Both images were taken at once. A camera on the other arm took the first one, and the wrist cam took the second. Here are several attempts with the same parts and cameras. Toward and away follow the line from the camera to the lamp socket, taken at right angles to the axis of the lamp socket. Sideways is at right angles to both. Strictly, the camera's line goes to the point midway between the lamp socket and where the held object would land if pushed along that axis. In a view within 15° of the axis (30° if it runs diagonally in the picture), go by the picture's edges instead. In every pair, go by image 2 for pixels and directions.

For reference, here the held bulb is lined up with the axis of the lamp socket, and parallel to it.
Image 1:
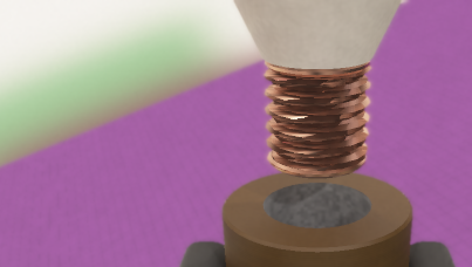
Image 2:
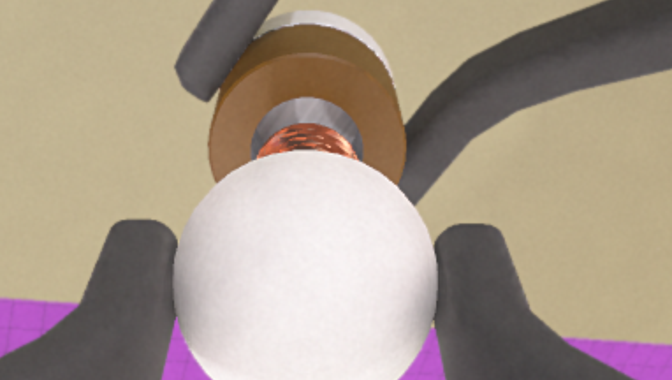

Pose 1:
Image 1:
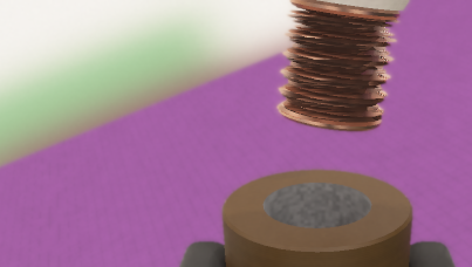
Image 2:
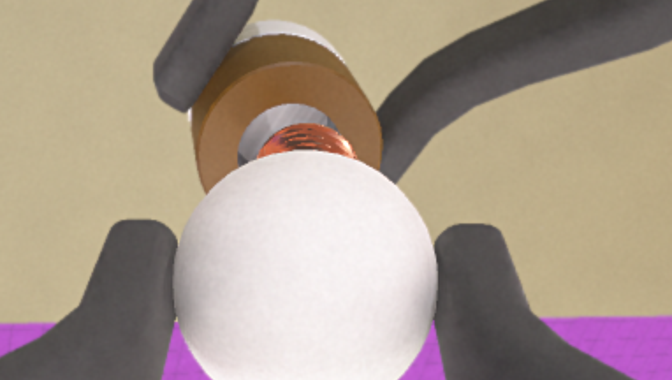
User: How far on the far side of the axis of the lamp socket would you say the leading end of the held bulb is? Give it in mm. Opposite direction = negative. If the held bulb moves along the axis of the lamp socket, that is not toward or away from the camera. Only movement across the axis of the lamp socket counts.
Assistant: -2.8

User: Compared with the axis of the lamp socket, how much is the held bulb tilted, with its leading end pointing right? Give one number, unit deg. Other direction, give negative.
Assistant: 9
